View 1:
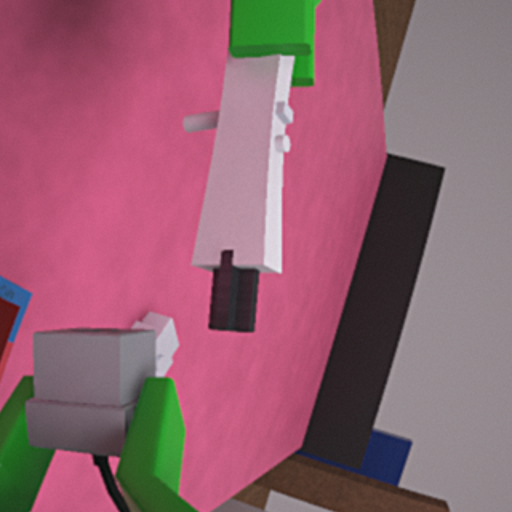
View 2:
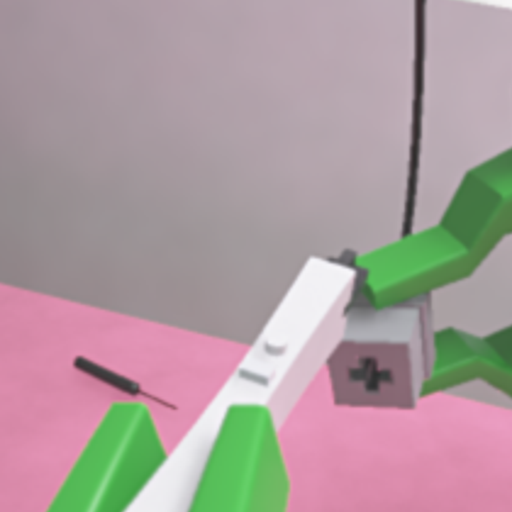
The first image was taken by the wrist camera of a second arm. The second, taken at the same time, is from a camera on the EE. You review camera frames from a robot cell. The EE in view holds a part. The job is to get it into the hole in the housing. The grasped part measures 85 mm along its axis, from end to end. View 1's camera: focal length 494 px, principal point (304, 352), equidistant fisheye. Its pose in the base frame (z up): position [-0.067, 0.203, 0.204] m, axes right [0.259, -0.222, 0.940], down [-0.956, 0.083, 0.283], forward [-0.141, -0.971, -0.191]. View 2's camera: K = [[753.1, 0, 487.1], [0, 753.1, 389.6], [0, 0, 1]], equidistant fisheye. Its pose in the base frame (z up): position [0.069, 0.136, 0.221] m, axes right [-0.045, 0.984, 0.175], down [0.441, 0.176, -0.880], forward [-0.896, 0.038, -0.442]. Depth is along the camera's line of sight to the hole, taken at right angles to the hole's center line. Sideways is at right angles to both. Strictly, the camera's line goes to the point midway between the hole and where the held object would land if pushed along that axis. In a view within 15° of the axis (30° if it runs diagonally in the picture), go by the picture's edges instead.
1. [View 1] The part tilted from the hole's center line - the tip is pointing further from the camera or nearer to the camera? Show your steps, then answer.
If it were straight, the part would be seen about 87° from end-on
It's seen about 92° from end-on
Its back end leans 92 - 87 = 5° further from the camera, so its tip points nearer to the camera
Final answer: Nearer
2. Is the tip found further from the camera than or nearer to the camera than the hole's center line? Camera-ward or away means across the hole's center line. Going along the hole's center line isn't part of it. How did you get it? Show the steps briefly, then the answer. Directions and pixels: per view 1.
View 1: tip at (231, 331), hole at (96, 330)
View 2: tip at (348, 267), hole at (369, 376)
Let g be the gap along the axis, d the offset away from view 1's camera, and s the offset to the right in view 1
s ≈ 28.5 mm
In view 1 it looks -0.1 mm out along the axis: 1.0 g + 0.06 d - 0.01 s = -0.1
In view 2 it looks -11.7 mm across the axis (right is positive): -0.77 d - 0.64 s = -11.7
Solving: g = 0.7 mm, d = -8.5 mm
Final answer: Nearer
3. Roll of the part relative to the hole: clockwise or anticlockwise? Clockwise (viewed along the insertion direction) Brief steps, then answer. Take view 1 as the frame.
Across its tip, its midline runs from (212, 330) to (250, 332)
Matched to the hole, that would run from (209, 329) to (252, 332)
So it's rolled about 16° clockwise
Final answer: Clockwise
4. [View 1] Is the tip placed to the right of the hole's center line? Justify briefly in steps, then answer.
Tip at (231, 331), hole at (96, 330)
Gap along the axis ≈ 0.6 mm
Pushed straight in, it lands at (231, 334)
Its miss has a component of 134.8 px to the right
Scale that way ≈ 4.74 px/mm
Offset = 134.8 / 4.74 = 28.4 mm
Final answer: Yes
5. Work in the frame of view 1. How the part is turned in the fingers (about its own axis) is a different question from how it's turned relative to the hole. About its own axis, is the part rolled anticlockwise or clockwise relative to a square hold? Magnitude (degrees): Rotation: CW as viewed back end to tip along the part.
Clockwise, 16°
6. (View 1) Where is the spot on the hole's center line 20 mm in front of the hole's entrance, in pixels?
(99, 237)
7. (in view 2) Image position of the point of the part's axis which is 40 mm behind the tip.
(273, 378)
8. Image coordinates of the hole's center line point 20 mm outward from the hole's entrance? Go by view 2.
(351, 433)
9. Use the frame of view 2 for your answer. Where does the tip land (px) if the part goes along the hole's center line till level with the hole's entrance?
(349, 266)
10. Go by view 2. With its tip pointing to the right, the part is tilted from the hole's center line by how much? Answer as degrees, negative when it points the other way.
6
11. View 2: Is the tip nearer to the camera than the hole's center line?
Yes
